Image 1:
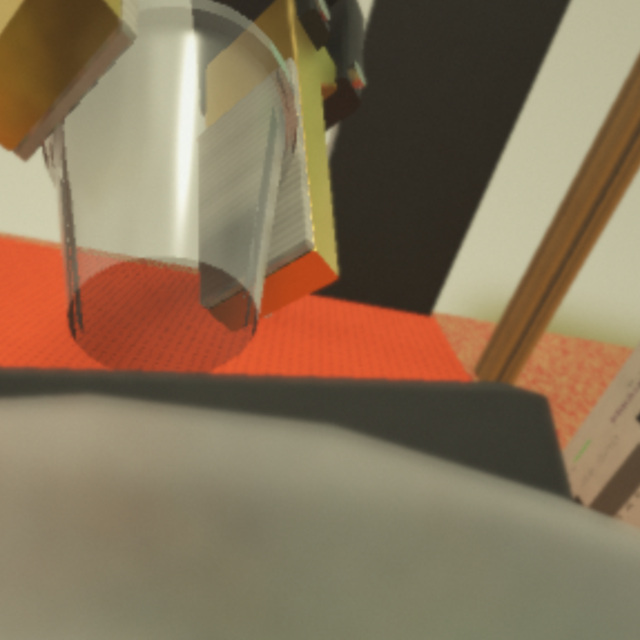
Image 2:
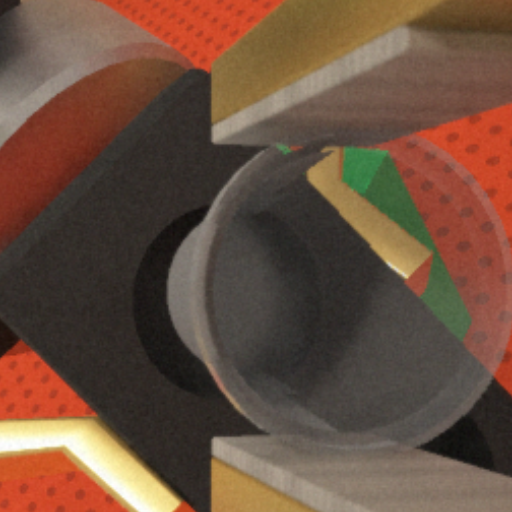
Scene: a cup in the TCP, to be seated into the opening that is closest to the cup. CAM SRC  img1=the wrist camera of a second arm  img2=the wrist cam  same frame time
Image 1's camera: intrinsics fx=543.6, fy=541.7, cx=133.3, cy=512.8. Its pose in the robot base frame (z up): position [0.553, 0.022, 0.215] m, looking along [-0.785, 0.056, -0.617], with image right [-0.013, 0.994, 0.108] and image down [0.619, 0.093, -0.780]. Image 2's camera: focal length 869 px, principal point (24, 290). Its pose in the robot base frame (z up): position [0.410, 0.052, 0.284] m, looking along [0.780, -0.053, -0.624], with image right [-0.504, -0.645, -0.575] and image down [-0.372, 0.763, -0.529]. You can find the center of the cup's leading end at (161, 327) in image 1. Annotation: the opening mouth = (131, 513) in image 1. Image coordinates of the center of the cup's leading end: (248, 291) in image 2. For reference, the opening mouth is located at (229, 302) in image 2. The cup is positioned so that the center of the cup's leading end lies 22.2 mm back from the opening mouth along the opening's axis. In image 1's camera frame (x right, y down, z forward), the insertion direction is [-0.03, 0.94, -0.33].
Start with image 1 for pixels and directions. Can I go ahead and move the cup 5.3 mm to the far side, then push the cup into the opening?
Yes. It's already straight, so go ahead.
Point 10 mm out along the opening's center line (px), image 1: (134, 436)
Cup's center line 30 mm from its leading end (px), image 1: (167, 145)
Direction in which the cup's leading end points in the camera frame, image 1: [-0.04, 0.95, -0.31]
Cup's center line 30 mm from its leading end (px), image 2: (358, 290)
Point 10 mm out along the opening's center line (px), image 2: (253, 302)
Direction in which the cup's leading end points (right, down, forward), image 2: [-0.12, 0.01, 0.99]
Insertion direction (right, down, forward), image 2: [-0.14, 0.00, 0.99]
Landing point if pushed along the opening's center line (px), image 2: (194, 291)
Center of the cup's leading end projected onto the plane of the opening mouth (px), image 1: (158, 497)
